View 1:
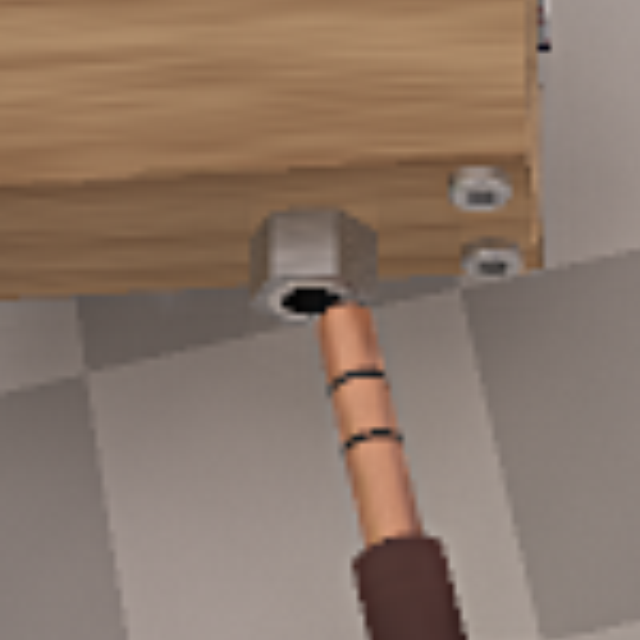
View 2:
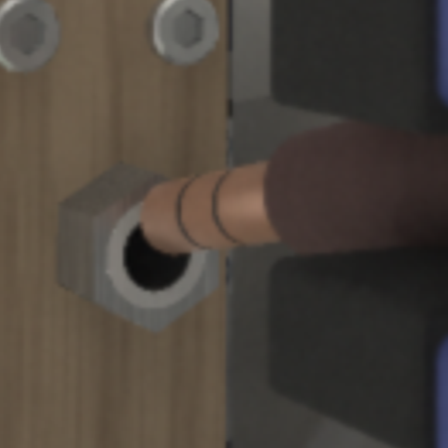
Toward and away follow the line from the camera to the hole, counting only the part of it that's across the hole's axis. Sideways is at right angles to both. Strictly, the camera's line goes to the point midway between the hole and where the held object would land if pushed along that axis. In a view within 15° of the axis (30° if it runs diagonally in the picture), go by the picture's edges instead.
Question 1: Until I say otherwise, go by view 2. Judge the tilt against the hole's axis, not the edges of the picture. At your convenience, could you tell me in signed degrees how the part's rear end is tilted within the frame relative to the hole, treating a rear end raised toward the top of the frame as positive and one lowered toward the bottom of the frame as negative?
+10.0°
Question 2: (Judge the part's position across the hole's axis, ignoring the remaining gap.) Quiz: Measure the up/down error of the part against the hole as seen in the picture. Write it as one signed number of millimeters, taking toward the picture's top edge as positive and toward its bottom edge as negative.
+3 mm
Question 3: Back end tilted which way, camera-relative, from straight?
Toward the camera.
